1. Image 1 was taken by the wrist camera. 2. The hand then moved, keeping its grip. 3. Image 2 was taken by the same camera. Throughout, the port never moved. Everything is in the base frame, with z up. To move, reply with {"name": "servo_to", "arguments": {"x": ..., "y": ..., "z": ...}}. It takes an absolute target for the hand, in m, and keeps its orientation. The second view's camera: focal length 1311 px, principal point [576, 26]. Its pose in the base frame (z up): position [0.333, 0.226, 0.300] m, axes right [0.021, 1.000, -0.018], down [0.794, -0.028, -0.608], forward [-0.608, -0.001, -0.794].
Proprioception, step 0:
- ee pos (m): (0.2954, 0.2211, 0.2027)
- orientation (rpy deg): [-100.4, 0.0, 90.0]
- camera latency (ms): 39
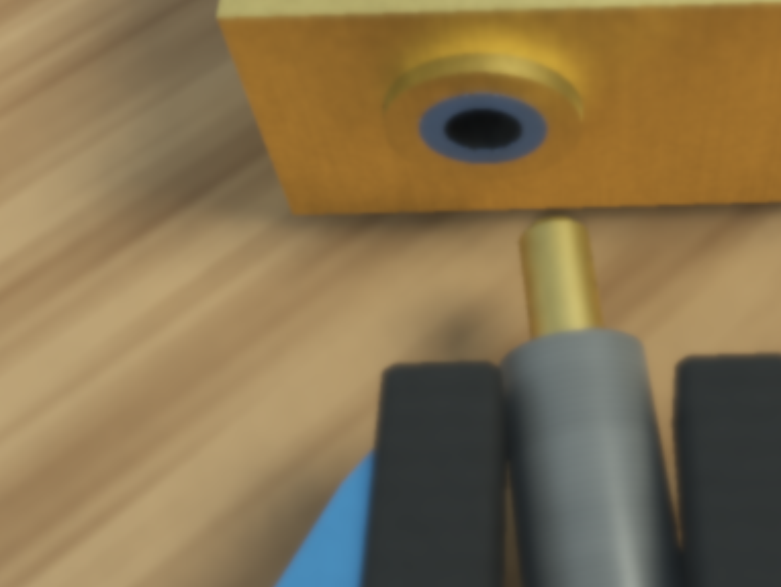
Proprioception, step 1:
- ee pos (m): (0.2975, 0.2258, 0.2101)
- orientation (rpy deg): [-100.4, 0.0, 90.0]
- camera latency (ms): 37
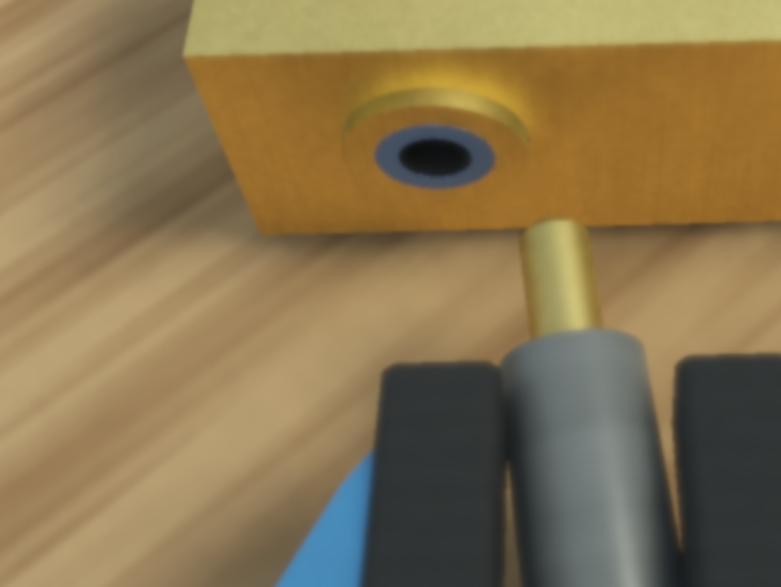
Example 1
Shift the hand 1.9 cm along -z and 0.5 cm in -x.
{"name": "servo_to", "arguments": {"x": 0.2925, "y": 0.2258, "z": 0.1911}}

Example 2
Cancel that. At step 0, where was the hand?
(0.2954, 0.2211, 0.2027)

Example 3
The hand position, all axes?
(0.2975, 0.2258, 0.2101)
